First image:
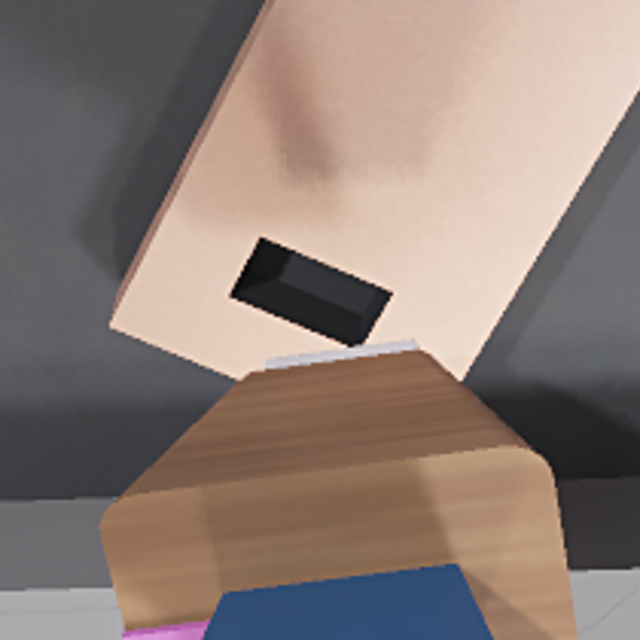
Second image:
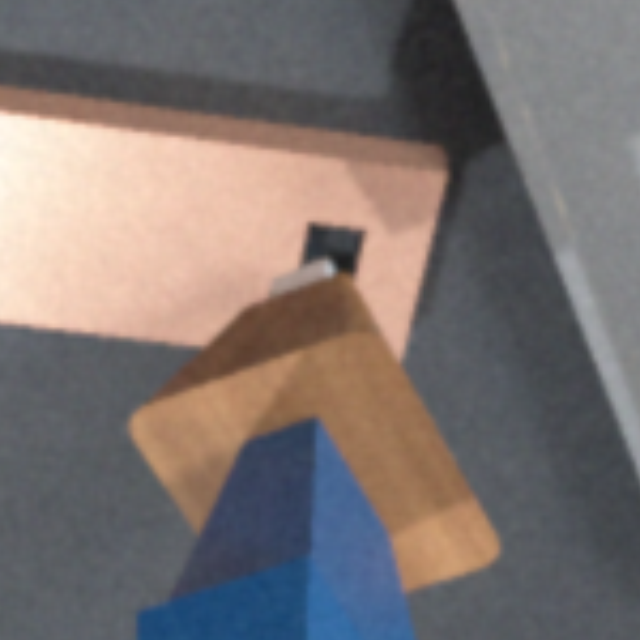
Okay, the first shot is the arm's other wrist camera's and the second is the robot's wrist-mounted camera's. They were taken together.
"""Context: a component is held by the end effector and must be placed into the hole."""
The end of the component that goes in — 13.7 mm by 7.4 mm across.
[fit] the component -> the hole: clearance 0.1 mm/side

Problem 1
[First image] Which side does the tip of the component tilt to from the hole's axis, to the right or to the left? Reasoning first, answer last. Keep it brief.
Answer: Tip at (347, 380)
20 mm back along its center line: (348, 537)
If it were straight, that would be at (336, 537)
The difference has a component of 11.5 px to the right
At about 12.54 px/mm, that's 11.5 / 12.54 = 0.9 mm
Its back end leans asin(0.9 / 20) = 3° that way, so its tip points to the left
=> left
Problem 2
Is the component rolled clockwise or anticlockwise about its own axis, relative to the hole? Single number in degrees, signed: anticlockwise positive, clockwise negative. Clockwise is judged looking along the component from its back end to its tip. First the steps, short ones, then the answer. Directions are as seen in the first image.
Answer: Across its tip, its midline runs from (275, 390) to (419, 371)
Matched to the hole, that would run from (281, 355) to (413, 406)
So it's rolled about 34° anticlockwise
=> 34
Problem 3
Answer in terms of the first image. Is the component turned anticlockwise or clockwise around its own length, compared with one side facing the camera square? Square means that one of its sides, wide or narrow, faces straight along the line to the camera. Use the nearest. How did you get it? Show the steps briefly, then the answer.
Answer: Across its tip, its midline runs from (275, 390) to (419, 371)
Square to the camera, that would run from (274, 380) to (420, 380)
So it's rolled about 9° anticlockwise
=> anticlockwise
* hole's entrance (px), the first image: (310, 294)
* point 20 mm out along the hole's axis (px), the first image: (296, 431)
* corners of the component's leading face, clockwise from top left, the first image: (268, 358), (413, 338), (425, 402), (282, 421)
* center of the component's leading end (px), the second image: (323, 307)
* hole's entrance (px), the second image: (328, 268)
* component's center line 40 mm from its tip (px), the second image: (315, 576)
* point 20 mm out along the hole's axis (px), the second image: (328, 379)
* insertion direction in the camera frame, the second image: [0.01, -0.46, 0.89]
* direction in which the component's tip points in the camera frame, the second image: [0.02, -0.42, 0.91]
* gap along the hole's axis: 12.2 mm
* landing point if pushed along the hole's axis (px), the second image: (323, 243)
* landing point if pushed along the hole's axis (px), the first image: (353, 299)
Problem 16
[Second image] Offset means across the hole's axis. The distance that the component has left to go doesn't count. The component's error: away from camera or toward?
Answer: Toward the camera.
